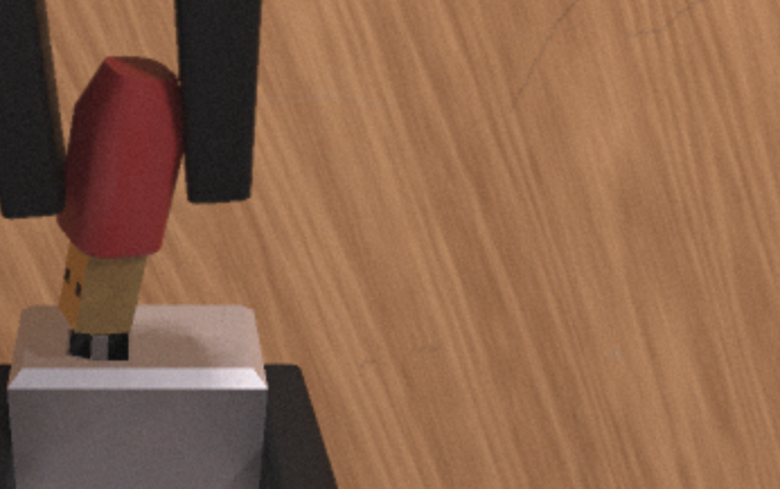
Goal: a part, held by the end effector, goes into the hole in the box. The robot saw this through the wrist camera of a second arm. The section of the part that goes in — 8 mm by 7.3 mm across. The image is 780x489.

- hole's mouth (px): [99, 342]
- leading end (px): [92, 318]
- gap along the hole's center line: 6.7 mm
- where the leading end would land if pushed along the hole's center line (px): [93, 361]

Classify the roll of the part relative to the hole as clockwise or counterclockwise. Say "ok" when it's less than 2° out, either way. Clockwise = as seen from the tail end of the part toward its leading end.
counterclockwise

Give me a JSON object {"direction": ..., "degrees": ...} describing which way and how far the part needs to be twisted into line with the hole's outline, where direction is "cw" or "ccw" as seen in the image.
{"direction": "cw", "degrees": 26}

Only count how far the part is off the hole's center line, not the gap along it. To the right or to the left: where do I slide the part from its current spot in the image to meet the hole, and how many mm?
To the right, 0.8 mm

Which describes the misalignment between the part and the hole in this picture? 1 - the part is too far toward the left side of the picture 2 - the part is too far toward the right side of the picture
1

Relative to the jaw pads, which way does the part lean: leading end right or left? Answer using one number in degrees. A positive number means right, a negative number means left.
-16

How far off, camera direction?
4.7 mm too close to the camera.

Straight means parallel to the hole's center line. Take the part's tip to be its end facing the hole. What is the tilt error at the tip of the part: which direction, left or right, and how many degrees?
Left, 11°

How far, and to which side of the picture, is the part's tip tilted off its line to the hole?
11° to the left
